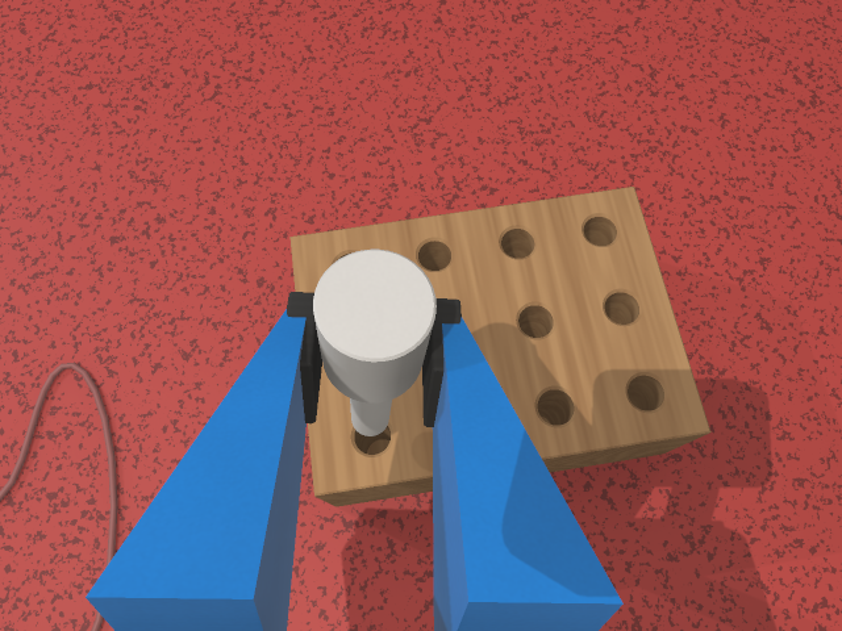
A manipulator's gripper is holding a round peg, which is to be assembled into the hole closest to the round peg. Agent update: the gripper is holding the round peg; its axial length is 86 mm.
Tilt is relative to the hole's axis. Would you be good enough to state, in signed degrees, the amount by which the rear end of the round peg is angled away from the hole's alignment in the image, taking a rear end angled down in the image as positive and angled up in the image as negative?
-2.3°
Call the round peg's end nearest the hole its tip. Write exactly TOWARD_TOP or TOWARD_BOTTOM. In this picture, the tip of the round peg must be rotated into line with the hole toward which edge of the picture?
TOWARD_TOP
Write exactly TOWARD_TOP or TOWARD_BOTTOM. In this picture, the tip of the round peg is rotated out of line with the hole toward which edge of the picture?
TOWARD_BOTTOM
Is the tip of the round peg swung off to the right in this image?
No.
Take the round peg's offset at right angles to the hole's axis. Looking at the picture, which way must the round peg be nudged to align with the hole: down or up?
Down
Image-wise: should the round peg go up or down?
Down
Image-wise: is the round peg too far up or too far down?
Too far up
